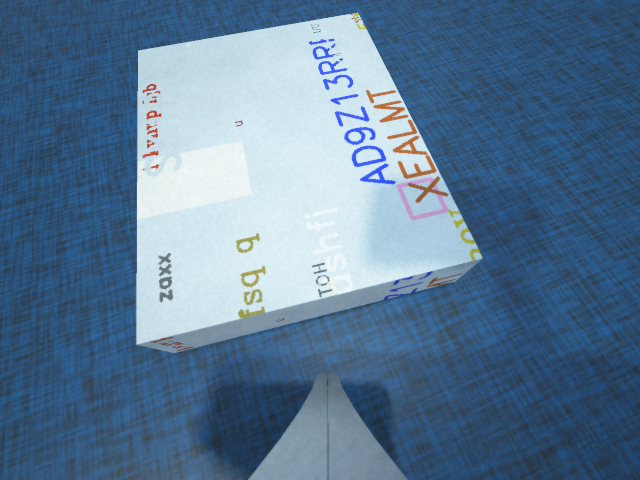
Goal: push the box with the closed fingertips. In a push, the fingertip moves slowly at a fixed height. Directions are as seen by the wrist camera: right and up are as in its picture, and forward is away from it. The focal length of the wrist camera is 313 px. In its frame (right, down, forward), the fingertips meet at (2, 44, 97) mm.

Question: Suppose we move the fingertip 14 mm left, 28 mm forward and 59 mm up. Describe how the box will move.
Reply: It slides along with almost no turn.

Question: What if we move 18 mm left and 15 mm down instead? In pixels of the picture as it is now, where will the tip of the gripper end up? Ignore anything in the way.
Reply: (268, 431)
